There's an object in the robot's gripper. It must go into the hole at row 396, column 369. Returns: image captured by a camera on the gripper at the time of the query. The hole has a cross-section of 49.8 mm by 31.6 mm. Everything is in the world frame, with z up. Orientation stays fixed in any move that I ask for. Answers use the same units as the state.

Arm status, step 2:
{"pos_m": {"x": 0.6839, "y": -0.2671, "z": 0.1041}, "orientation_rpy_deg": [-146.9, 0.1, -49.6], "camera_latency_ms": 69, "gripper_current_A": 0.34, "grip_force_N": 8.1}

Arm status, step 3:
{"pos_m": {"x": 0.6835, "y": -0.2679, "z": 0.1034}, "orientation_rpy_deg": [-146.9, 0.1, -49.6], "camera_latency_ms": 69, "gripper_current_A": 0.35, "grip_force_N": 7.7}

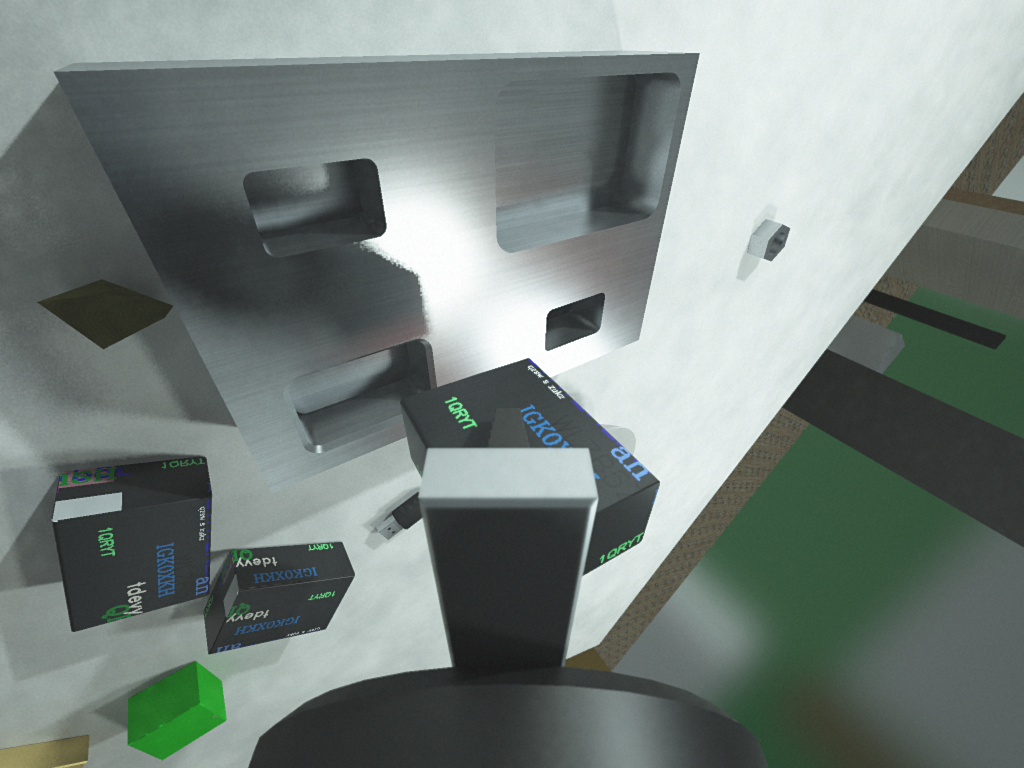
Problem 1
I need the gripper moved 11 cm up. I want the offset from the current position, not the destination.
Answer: {"x": 0.0000, "y": 0.0000, "z": 0.1100}

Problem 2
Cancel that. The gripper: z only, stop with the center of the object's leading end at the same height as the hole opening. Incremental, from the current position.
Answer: {"x": 0.0000, "y": 0.0000, "z": -0.0398}

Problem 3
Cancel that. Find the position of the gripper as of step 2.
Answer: {"x": 0.6839, "y": -0.2671, "z": 0.1041}
